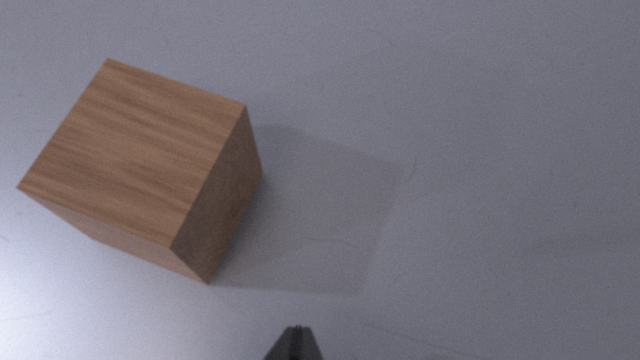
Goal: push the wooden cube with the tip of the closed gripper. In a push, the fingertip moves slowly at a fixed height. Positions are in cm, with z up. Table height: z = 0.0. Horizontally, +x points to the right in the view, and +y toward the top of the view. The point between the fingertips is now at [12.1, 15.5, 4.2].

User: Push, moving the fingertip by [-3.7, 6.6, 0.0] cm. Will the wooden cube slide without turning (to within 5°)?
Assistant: No.

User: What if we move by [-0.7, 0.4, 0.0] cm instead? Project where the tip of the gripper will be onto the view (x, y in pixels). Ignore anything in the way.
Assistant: [274, 319]
